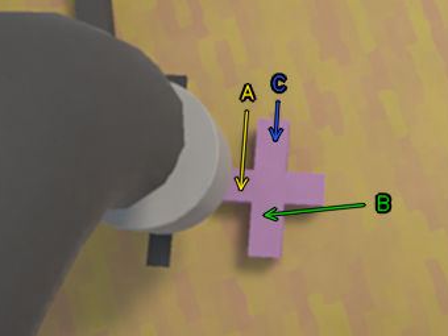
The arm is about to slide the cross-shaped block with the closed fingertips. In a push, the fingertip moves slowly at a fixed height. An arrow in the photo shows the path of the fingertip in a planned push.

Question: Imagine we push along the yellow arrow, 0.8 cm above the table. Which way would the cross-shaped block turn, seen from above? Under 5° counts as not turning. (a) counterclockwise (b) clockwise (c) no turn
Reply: a
